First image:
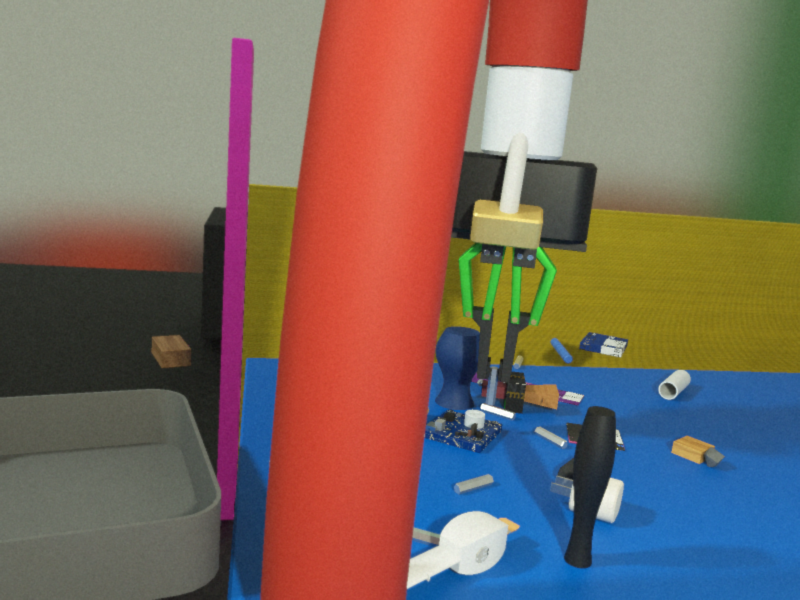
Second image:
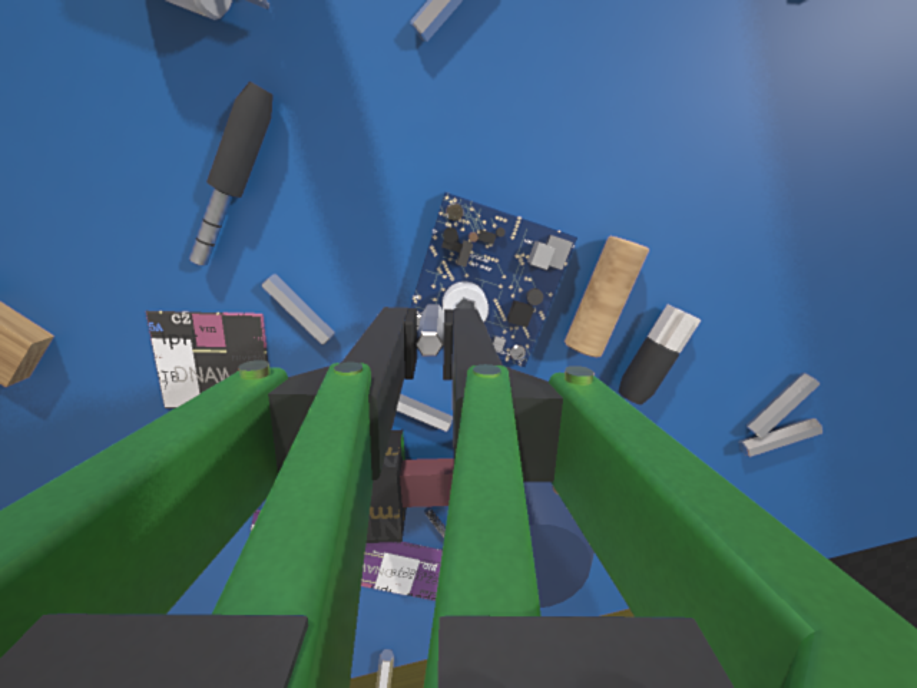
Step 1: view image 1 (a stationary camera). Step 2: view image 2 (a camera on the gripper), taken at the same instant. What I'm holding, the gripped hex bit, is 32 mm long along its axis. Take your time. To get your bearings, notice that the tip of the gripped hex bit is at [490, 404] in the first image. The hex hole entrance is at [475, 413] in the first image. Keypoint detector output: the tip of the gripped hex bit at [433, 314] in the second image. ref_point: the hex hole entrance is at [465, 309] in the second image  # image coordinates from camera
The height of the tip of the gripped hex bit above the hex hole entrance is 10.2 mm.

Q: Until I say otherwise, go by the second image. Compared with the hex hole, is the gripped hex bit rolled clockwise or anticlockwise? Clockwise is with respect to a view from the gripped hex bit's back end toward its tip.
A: anticlockwise
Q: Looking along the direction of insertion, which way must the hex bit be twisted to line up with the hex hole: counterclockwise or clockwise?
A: clockwise
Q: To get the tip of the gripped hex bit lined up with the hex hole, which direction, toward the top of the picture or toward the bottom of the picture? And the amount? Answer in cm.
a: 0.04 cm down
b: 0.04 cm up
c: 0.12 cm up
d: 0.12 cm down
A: d
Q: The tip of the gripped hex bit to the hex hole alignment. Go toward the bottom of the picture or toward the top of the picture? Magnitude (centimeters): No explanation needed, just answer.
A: down, 0.12 cm
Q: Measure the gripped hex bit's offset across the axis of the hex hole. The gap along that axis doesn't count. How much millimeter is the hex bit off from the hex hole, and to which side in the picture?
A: 11.3 mm to the left
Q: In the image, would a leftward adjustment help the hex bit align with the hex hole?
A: No
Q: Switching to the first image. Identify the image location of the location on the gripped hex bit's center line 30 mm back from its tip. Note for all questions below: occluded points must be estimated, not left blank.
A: [494, 370]
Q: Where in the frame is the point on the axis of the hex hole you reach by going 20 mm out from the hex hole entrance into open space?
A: [478, 391]
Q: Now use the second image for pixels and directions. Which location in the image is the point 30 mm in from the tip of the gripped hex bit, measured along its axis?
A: [429, 342]
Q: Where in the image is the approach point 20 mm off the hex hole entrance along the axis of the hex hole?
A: [467, 325]
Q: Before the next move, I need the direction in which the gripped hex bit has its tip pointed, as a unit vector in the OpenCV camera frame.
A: [-0.01, -0.31, 0.95]
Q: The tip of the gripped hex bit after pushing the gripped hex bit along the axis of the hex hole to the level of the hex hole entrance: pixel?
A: [434, 306]
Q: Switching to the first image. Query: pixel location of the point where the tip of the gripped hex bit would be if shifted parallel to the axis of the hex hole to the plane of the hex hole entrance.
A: [488, 415]
